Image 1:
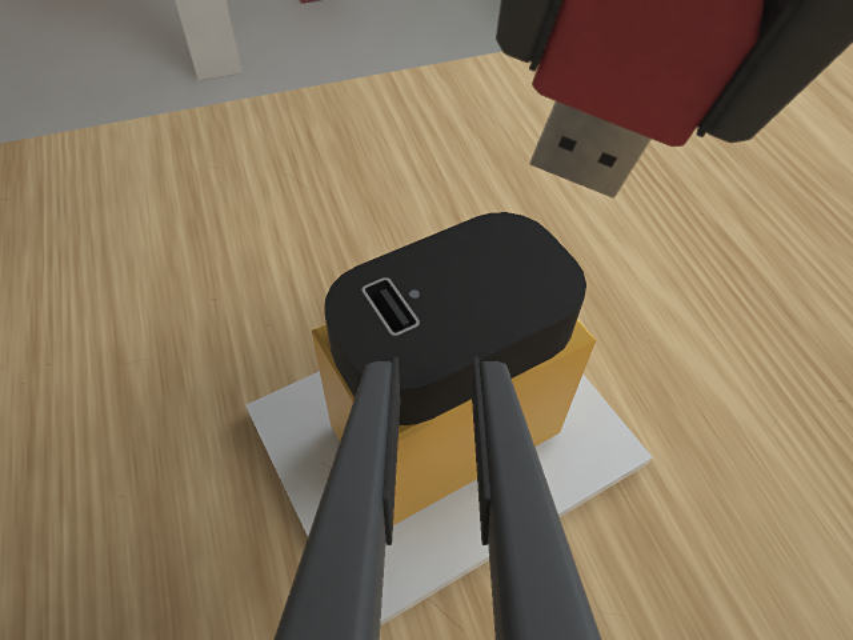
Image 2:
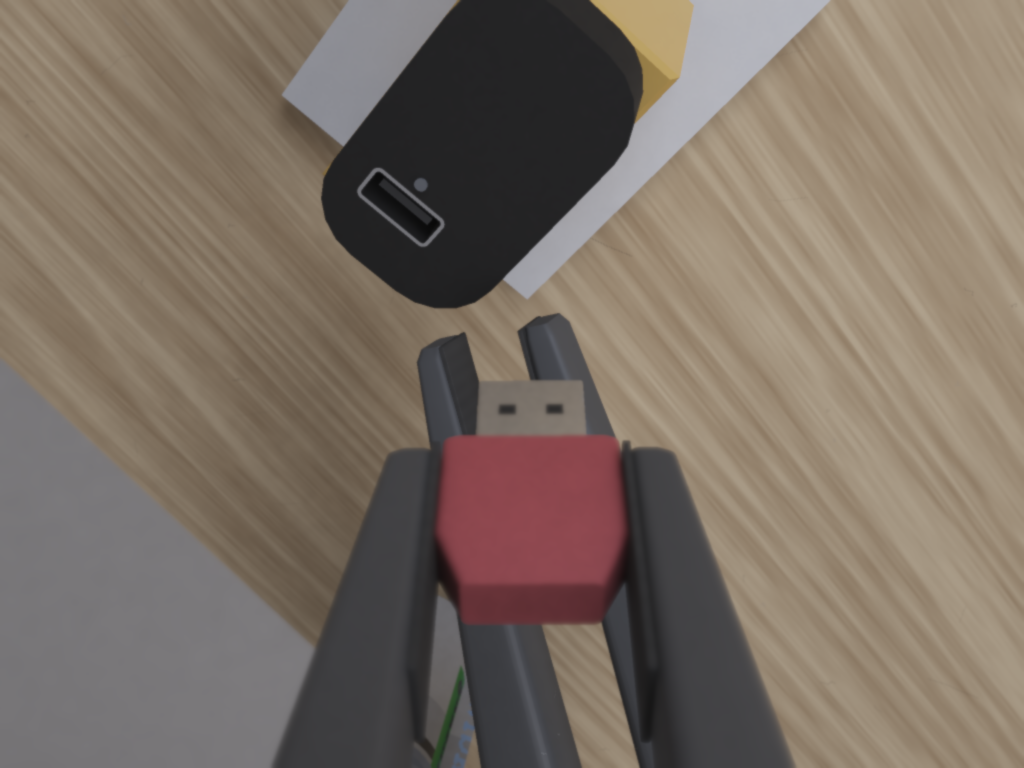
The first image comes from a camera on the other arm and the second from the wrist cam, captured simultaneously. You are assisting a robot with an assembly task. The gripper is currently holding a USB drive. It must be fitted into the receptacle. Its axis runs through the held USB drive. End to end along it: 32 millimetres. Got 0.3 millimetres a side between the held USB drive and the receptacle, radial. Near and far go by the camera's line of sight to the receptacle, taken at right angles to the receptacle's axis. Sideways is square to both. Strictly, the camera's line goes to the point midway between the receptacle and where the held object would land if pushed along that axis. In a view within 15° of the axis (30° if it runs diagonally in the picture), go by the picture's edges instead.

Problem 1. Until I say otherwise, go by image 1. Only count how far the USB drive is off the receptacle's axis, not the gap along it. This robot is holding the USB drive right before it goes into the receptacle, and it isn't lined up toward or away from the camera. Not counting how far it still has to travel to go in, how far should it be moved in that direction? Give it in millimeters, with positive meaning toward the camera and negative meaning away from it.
-9 mm
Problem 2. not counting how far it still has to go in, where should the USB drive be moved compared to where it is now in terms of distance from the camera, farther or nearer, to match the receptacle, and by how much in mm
farther, 9 mm
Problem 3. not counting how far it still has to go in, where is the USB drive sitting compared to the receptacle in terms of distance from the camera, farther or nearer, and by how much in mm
nearer, 9 mm
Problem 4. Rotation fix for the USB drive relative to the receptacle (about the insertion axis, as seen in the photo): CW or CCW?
CW
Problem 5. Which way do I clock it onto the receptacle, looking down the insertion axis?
Clockwise
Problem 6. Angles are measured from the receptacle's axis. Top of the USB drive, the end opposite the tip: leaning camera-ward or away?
Camera-ward
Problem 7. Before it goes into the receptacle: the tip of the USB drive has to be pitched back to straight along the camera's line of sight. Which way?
Toward the lens
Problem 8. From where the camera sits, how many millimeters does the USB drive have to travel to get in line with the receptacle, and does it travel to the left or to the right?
27 mm, to the left
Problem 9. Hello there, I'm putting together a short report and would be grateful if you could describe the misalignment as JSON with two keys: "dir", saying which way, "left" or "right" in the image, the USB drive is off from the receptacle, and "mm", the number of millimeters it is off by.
{"dir": "right", "mm": 27}
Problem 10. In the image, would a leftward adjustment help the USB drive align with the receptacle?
Yes
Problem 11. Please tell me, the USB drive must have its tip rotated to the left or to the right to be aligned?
To the right.
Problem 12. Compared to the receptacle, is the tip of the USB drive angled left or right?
Left.
